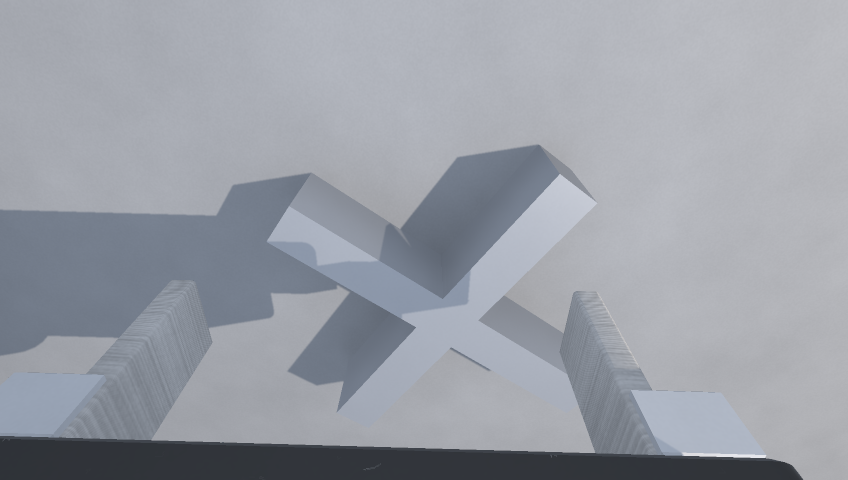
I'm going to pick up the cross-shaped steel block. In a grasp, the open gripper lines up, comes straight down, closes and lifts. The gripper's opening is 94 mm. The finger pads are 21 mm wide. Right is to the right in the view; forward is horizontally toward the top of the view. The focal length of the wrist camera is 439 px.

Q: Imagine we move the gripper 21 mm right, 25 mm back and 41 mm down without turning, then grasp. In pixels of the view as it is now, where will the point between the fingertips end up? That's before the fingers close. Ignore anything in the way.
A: (455, 297)

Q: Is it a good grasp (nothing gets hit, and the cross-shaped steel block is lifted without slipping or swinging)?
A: Yes.

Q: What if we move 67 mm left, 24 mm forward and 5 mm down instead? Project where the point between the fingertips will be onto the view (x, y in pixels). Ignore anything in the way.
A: (113, 221)

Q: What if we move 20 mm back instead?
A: (388, 370)
